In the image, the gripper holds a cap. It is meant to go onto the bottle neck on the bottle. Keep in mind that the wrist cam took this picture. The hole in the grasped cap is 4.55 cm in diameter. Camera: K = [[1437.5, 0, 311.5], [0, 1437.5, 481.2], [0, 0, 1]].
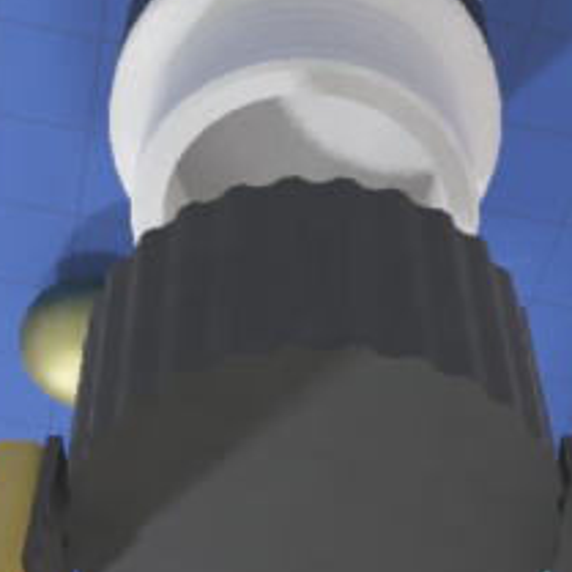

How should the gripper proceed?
It's lined up and straight, so push it straight on.
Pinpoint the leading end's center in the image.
[307, 367]
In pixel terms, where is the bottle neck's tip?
[305, 224]
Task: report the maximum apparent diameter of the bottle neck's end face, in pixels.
334 px
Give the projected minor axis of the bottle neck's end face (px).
286 px
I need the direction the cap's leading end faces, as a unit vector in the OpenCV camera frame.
[-0.03, -0.70, 0.71]
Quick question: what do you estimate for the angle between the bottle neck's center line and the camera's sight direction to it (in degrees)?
32 degrees
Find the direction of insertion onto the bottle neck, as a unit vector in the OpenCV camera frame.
[0.00, -0.68, 0.74]
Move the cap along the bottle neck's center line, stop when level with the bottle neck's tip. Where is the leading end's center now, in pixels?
[307, 224]
